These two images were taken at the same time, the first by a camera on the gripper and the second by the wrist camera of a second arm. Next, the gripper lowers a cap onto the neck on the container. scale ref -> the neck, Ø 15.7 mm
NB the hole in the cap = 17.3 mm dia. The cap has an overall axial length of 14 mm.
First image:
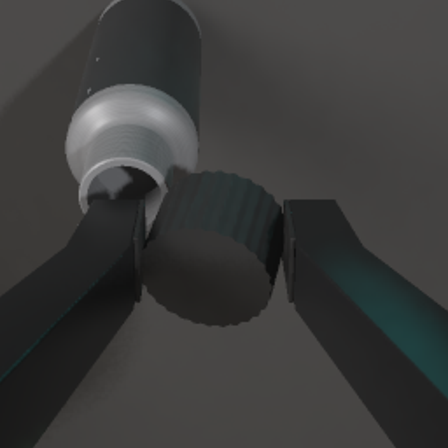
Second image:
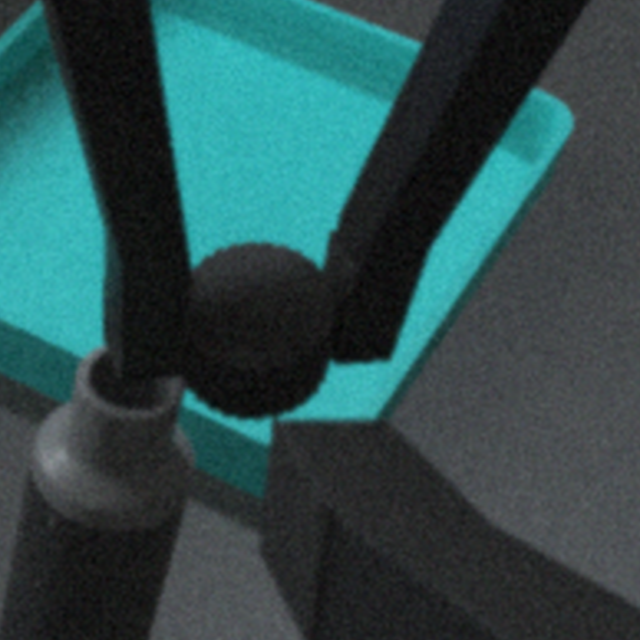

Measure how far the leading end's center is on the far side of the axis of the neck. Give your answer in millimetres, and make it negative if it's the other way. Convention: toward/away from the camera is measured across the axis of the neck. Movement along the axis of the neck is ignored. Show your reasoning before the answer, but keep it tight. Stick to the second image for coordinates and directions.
The second image: leading end at (253, 357), neck at (132, 378)
The first image: leading end at (223, 221), neck at (124, 199)
Let g be the gap along the axis, d the offset away from the second image's camera, and s the offset to the right in the second image
s ≈ 15.9 mm
In the second image it looks 6.6 mm out along the axis: 0.71 g + 0.7 d - 0.02 s = 6.6
In the first image it looks 1.2 mm out along the axis: 0.52 g - 0.83 d + 0.22 s = 1.2
Solving: g = 4.3 mm, d = 5.5 mm
Answer: 5.5
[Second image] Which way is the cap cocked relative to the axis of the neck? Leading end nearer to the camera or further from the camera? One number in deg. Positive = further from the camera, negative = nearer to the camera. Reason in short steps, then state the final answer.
If it were straight, the cap would be seen about 47° from end-on
It's seen about 32° from end-on
Its back end leans 47 - 32 = 15° nearer to the camera, so its leading end points further from the camera
Answer: 15
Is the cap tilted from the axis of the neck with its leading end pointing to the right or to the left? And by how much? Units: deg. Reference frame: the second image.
8° right
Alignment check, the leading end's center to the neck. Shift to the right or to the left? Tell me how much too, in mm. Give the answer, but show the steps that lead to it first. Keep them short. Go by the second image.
Leading end at (253, 357), neck at (132, 378)
Gap along the axis ≈ 4.4 mm
Pushed straight on, it lands at (247, 378)
Its miss has a component of 111.4 px to the right
Scale that way ≈ 7.02 px/mm
Offset = 111.4 / 7.02 = 15.9 mm
Answer: 15.9 mm left
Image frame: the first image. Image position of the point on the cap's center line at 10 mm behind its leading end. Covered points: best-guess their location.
(210, 262)
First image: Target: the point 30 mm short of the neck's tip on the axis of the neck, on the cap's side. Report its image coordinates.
(108, 306)
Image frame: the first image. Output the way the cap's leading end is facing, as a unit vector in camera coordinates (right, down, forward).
[0.23, -0.67, 0.71]
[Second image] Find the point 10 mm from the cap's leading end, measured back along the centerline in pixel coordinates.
(255, 319)
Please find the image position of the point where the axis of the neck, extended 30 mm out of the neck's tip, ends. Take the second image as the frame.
(168, 223)
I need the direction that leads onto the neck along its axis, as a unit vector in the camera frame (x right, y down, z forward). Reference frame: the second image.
[-0.03, 0.65, 0.76]
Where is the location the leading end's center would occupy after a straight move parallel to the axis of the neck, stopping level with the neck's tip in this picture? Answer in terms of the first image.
(223, 207)
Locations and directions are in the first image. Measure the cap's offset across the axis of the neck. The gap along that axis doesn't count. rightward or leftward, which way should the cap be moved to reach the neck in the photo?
leftward
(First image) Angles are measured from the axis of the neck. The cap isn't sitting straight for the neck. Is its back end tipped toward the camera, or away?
Away
